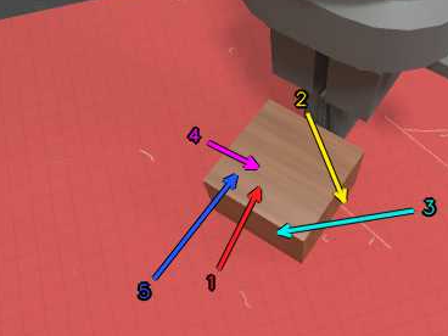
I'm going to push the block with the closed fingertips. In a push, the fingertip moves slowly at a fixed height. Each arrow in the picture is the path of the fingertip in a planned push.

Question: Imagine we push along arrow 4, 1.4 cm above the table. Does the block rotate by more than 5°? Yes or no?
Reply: No
